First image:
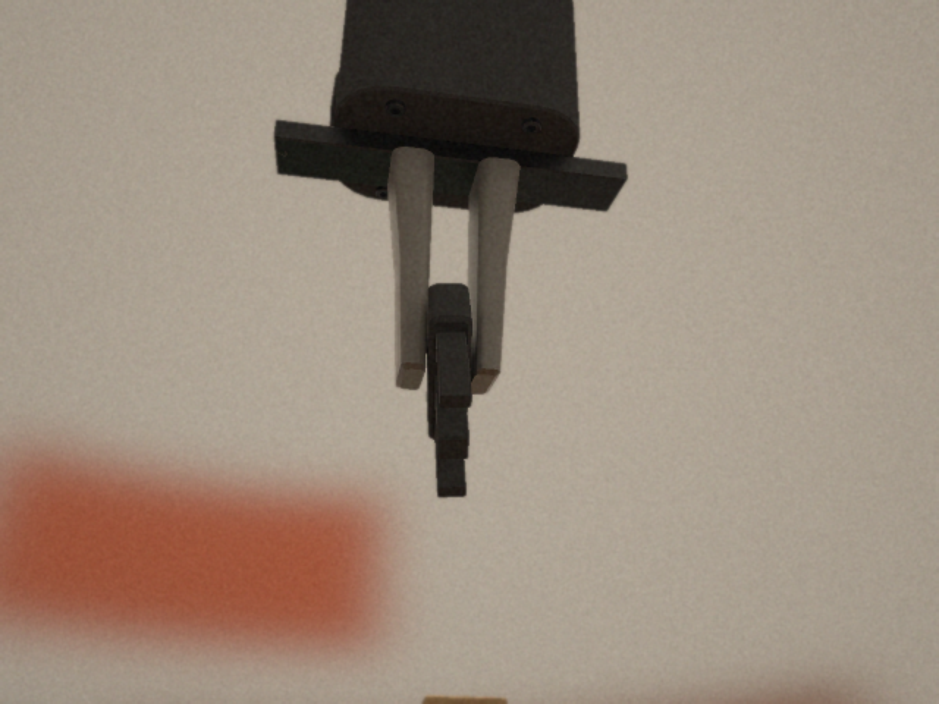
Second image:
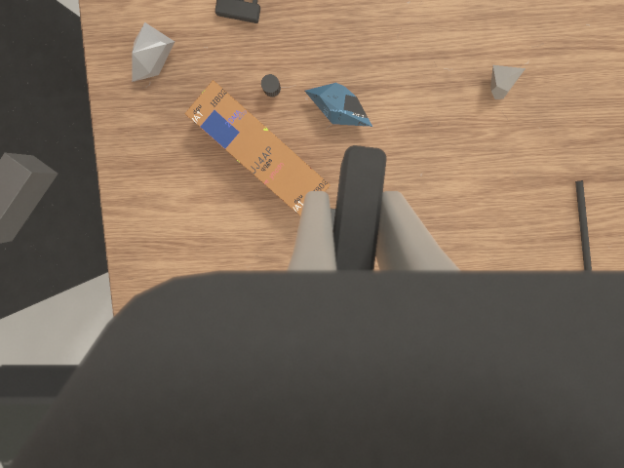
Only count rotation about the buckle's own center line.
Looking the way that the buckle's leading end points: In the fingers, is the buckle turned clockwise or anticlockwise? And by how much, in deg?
clockwise, 6.9°

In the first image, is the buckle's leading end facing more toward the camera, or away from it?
toward

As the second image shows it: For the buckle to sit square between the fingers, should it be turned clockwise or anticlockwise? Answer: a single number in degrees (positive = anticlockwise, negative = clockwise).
+6.9
